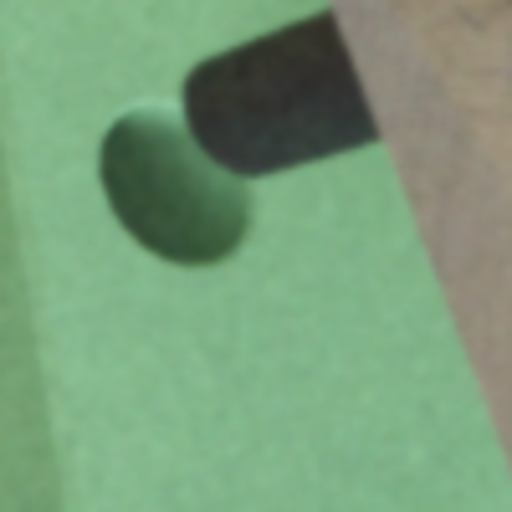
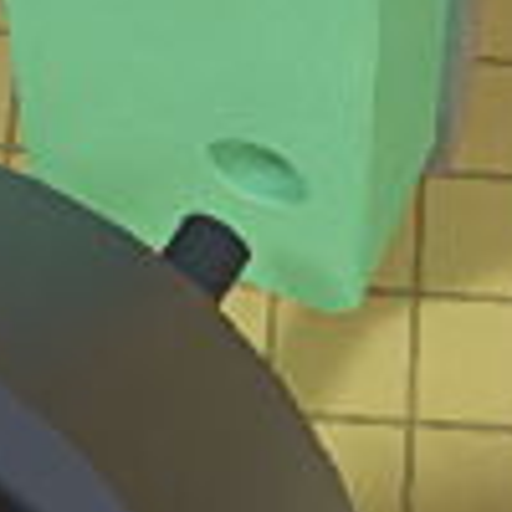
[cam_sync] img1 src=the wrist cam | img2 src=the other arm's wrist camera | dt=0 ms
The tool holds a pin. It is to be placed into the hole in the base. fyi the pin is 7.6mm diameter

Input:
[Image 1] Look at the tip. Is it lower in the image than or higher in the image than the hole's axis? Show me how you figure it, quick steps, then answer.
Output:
Tip at [236, 116], hole at [176, 182]
Gap along the axis ≈ 6.6 mm
Pushed straight in, it lands at [186, 139]
Its miss has a component of 35.9 px up in the image
Scale that way ≈ 17.16 px/mm
Offset = 35.9 / 17.16 = 2.1 mm
So: higher

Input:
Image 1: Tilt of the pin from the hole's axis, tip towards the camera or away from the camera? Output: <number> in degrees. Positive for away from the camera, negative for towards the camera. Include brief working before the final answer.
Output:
Tip at [236, 116]
10 mm back along its center line: [339, 79]
If it were straight, that would be at [321, 77]
The difference has a component of 15.3 px away from the camera
At about 14.31 px/mm, that's 15.3 / 14.31 = 1.1 mm
Its back end leans asin(1.1 / 10) = 6° that way, so its tip points towards the camera
So: -6

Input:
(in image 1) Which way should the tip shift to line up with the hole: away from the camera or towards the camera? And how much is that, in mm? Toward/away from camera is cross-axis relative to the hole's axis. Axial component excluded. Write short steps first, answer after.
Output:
Image 1: tip at [236, 116], hole at [176, 182]
Image 2: tip at [217, 238], hole at [257, 173]
Let g be the gap along the axis, d the offset away from image 1's camera, and s the offset downward in image 1
s ≈ -2.1 mm
In image 1 it looks 5.3 mm out along the axis: 0.51 g + 0.86 d + 0.01 s = 5.3
In image 2 it looks 7.3 mm out along the axis: 0.88 g + 0.28 d - 0.38 s = 7.3
Solving: g = 6.7 mm, d = 2.2 mm
So: 2.2 mm towards

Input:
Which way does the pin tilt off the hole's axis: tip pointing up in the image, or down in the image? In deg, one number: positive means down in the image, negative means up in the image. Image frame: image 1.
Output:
-3
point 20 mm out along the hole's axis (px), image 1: [344, 112]
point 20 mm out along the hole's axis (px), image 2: [172, 343]
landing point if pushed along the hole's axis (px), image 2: [244, 184]

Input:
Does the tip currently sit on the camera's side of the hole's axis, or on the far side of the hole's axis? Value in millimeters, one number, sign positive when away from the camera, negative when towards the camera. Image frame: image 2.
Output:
3.1

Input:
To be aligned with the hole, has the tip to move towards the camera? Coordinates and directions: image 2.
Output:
yes
